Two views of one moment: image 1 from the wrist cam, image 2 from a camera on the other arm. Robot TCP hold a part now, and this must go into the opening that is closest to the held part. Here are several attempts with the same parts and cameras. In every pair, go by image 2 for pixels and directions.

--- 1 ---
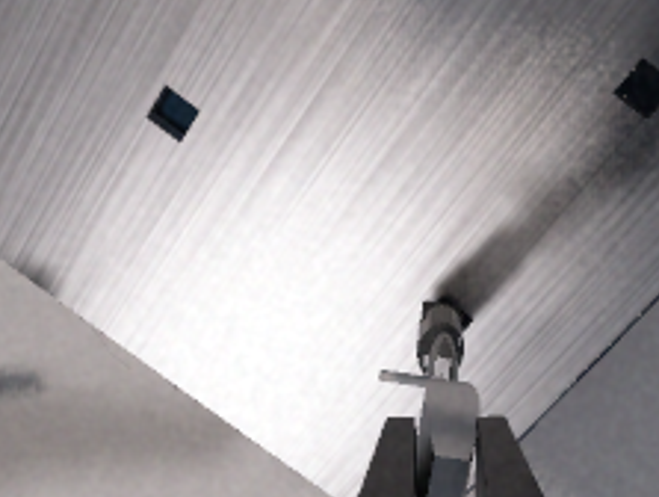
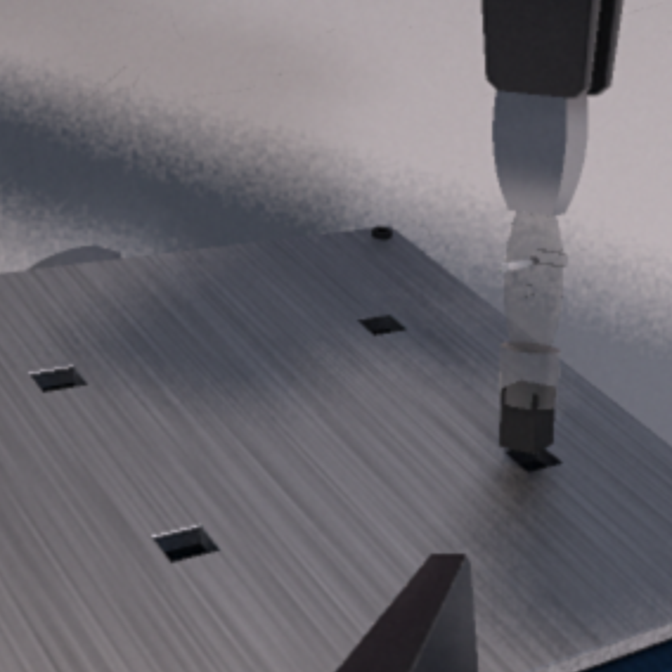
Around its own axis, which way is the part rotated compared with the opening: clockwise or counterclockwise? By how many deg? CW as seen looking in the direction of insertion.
Counterclockwise, 27°
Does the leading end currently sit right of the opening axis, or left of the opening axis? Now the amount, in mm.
Left, 2 mm
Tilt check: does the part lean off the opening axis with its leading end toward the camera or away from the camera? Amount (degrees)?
Toward, 13°
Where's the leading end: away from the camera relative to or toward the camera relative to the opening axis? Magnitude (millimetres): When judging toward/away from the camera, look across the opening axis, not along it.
Toward, 1 mm
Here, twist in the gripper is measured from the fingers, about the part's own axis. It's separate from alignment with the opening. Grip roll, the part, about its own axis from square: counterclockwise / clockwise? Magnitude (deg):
Clockwise, 10°
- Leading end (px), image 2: (526, 446)
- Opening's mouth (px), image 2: (534, 457)
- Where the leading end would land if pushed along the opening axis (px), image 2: (524, 458)
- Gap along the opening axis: 3 mm

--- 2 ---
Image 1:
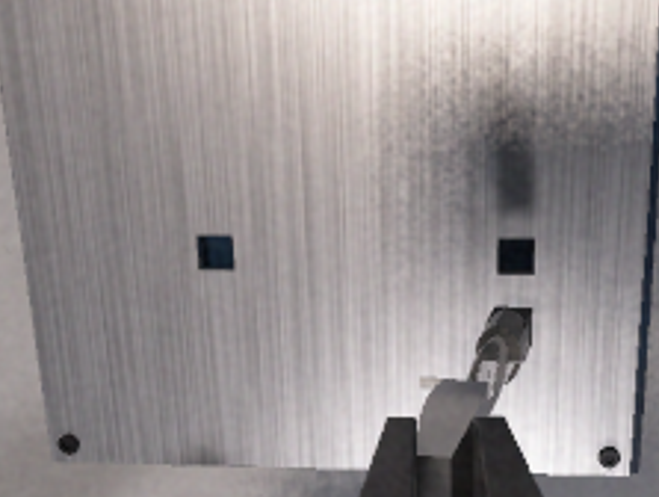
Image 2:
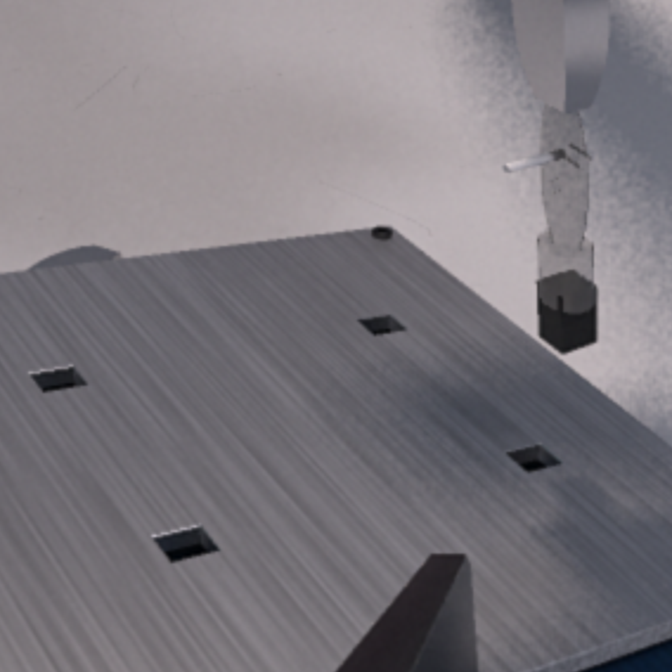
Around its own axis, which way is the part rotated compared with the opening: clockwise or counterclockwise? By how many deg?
0°
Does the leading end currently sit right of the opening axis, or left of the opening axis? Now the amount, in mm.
Right, 4 mm
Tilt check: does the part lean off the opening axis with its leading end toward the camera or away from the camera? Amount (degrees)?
Away, 5°
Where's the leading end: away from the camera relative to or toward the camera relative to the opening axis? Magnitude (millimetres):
Toward, 6 mm
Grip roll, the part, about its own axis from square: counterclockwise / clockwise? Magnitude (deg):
0°
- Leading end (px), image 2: (567, 340)
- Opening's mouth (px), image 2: (534, 457)
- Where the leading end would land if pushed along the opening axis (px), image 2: (551, 474)
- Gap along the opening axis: 29 mm

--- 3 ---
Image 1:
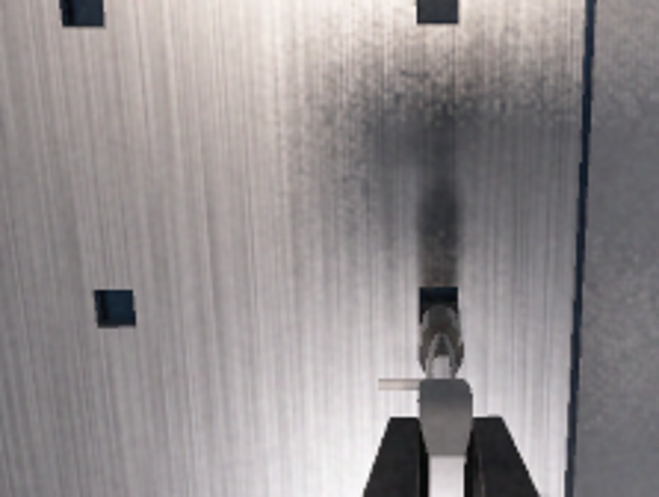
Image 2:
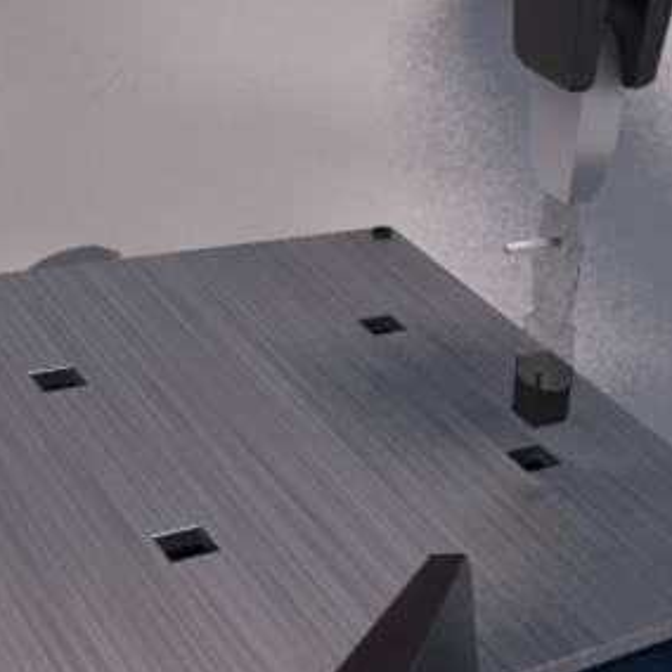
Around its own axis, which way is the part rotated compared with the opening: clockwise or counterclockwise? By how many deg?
0°
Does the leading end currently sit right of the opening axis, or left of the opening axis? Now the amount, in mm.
0 mm
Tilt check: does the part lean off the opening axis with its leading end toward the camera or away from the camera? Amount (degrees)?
0°
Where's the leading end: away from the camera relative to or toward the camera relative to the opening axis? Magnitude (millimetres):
0 mm
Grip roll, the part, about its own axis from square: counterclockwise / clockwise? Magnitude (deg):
0°
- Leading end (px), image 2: (538, 416)
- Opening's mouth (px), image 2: (534, 457)
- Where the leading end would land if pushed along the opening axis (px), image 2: (534, 457)
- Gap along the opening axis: 9 mm

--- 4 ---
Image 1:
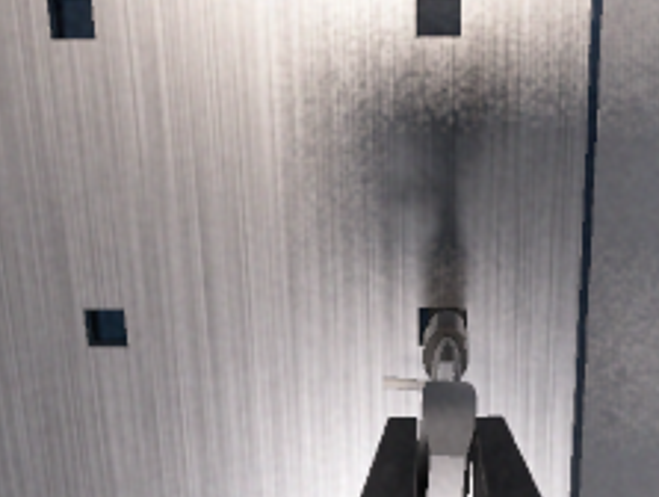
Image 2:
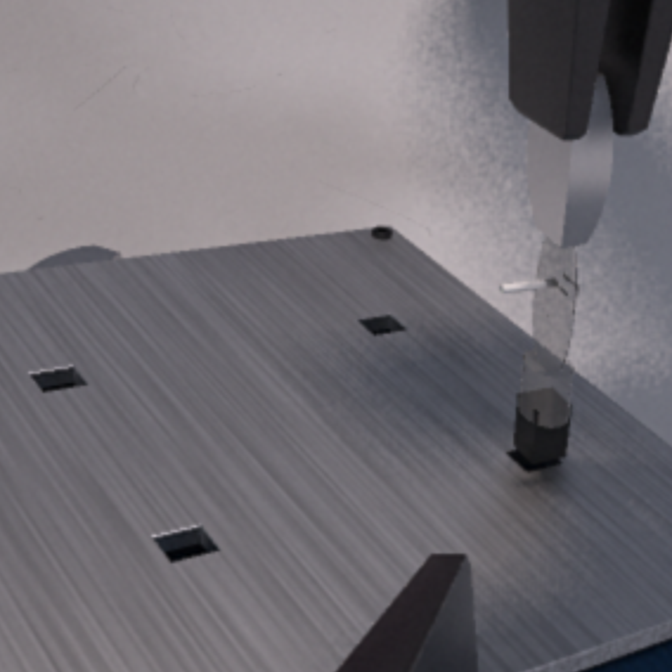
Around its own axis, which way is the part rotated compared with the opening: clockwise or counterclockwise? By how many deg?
Clockwise, 5°
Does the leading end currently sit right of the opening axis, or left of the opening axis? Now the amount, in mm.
Right, 1 mm
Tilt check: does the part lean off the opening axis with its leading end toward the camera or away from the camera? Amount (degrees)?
0°
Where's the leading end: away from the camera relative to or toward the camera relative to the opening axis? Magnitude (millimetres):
Away, 1 mm
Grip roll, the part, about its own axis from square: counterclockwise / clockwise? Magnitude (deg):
Clockwise, 5°
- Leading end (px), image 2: (539, 451)
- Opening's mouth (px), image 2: (534, 457)
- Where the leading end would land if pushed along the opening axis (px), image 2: (539, 454)
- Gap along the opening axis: 1 mm

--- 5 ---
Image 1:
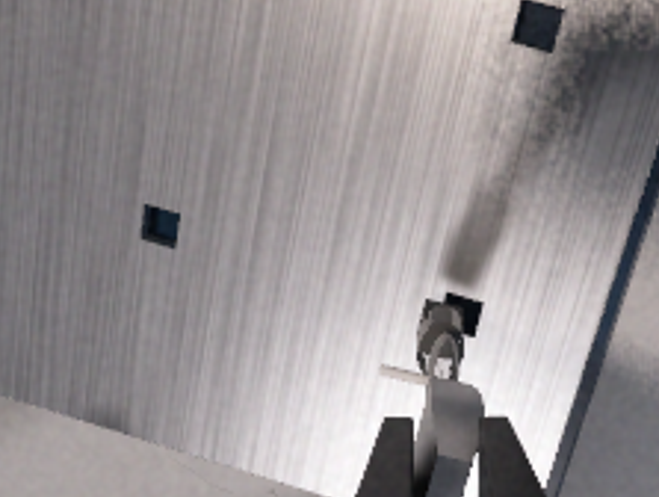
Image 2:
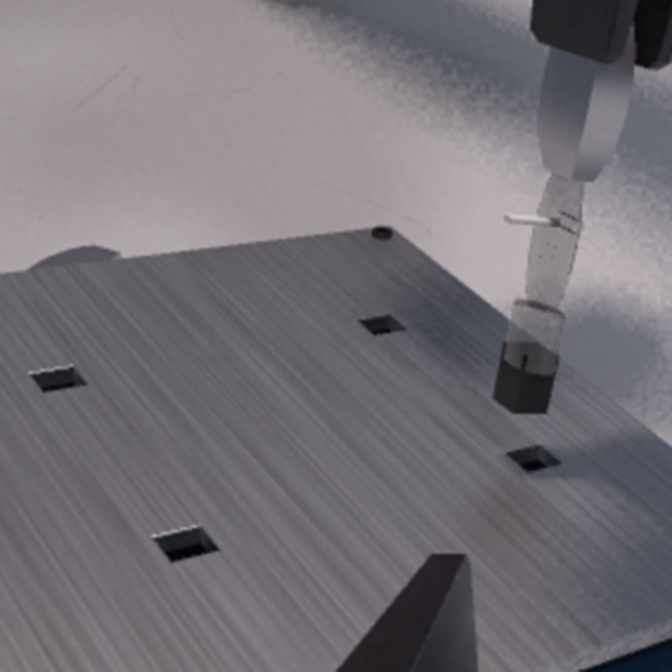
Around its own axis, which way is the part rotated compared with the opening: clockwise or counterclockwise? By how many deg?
Clockwise, 1°
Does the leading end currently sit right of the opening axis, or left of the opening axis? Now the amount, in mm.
Left, 4 mm
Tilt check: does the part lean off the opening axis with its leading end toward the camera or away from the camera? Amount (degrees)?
Toward, 10°
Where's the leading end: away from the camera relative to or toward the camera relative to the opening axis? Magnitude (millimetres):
0 mm
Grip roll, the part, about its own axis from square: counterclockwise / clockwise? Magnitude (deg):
Clockwise, 15°
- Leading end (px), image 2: (519, 406)
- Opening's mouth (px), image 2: (534, 457)
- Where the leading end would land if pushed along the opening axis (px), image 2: (514, 455)
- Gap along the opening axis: 11 mm

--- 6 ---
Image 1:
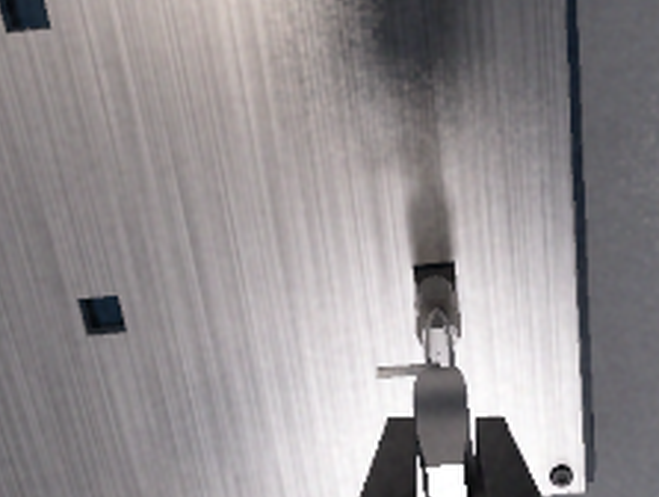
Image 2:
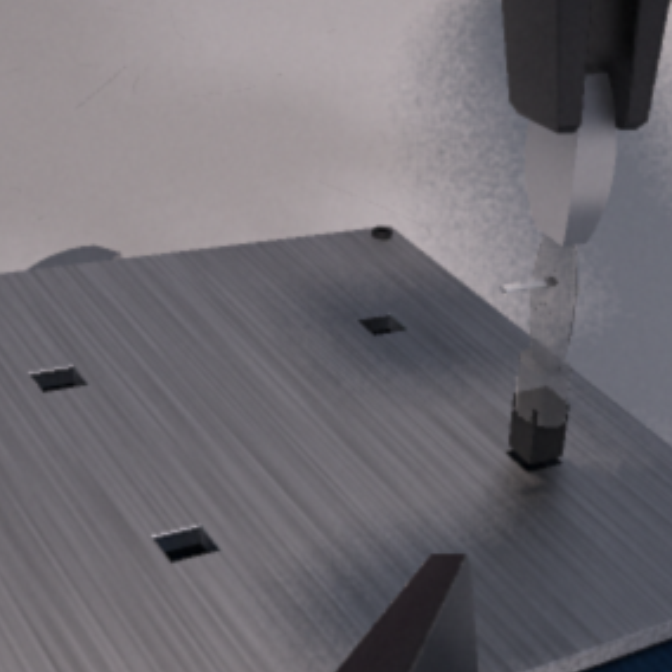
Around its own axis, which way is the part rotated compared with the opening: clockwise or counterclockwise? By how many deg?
0°
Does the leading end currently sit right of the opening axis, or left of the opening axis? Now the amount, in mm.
0 mm
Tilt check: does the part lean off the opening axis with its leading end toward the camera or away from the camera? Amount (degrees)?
0°
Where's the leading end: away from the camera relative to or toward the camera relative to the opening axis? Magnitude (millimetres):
0 mm
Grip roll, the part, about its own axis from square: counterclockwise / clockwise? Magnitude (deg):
Counterclockwise, 6°
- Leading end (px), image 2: (535, 451)
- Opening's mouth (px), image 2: (534, 457)
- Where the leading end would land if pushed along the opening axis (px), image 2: (534, 458)
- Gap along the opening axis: 2 mm
